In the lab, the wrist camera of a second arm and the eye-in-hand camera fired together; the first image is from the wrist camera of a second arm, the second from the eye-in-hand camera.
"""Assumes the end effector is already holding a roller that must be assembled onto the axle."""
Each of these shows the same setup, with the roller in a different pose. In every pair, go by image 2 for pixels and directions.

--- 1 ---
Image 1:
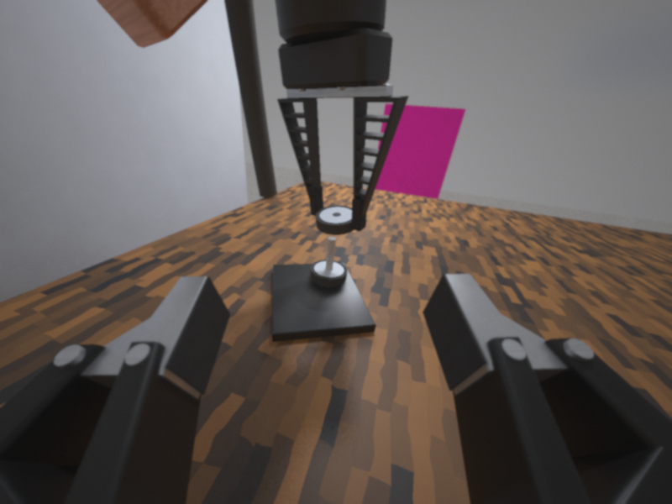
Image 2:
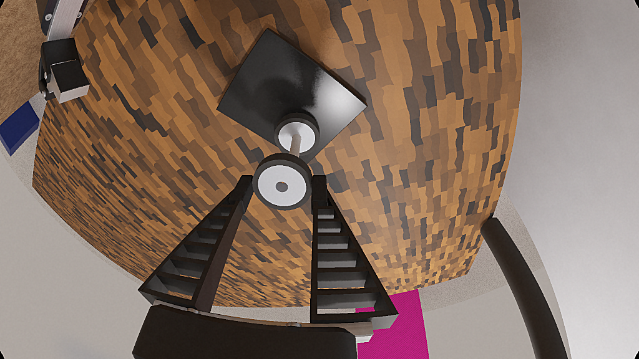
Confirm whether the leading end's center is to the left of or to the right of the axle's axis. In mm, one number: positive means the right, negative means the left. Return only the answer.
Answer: -4.5
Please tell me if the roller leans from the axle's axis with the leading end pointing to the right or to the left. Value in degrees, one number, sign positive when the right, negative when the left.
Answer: 2
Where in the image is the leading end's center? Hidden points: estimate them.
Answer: (283, 178)
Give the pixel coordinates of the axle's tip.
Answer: (292, 164)
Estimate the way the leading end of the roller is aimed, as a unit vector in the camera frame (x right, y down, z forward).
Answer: [0.00, -0.53, 0.85]

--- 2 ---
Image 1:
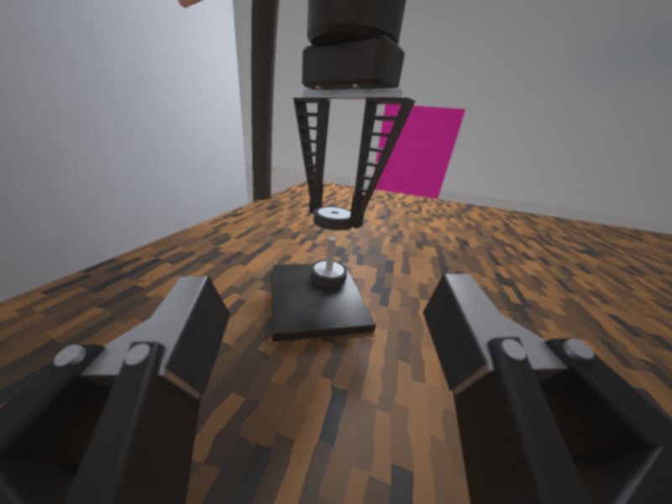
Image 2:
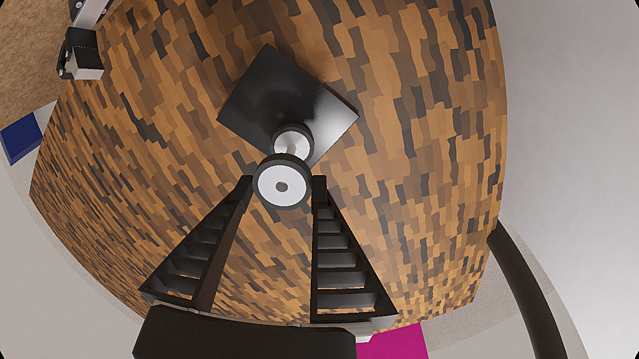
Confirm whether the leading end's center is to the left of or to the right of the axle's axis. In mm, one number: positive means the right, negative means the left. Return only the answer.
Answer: 0.0
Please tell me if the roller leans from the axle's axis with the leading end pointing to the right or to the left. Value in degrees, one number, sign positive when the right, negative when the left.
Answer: 0
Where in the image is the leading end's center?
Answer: (283, 178)
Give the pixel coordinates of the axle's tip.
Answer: (286, 167)
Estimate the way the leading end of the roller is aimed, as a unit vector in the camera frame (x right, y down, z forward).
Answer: [0.00, -0.53, 0.85]

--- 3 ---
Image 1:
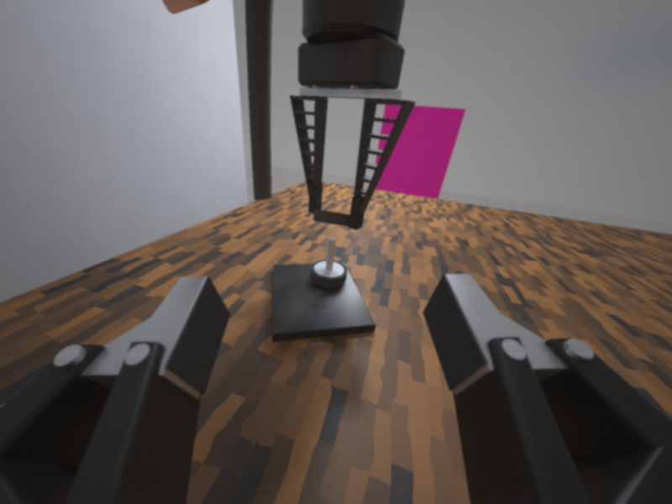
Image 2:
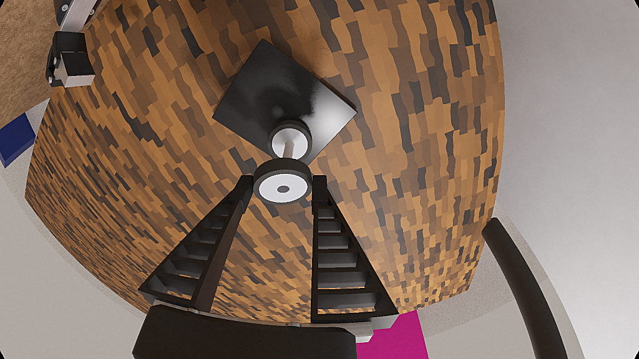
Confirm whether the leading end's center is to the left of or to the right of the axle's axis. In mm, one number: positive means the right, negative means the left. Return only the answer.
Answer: -1.1
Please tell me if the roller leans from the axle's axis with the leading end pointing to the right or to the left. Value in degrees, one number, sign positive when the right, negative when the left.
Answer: -12
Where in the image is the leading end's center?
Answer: (282, 176)
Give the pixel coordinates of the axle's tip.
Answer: (285, 166)
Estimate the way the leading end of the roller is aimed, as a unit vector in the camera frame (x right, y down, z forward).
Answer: [-0.17, -0.78, 0.60]

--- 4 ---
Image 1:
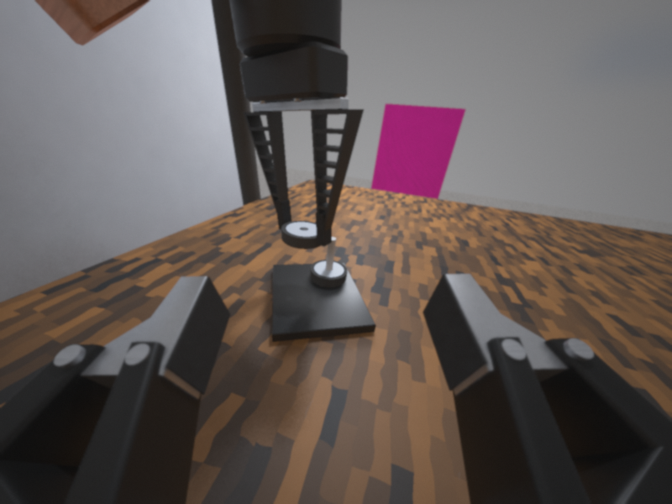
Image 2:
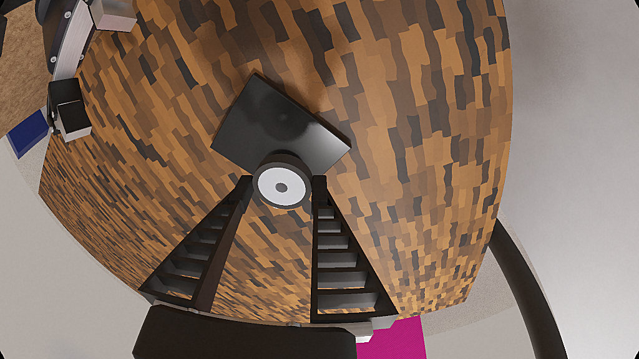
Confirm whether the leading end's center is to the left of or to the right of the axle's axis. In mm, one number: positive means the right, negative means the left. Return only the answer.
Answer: 0.7
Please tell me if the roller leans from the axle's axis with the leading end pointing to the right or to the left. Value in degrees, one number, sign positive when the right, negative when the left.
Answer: 2
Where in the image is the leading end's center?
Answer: (284, 177)
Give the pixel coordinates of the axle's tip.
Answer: (276, 204)
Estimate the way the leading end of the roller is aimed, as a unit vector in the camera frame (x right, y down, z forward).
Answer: [0.07, -0.61, 0.79]
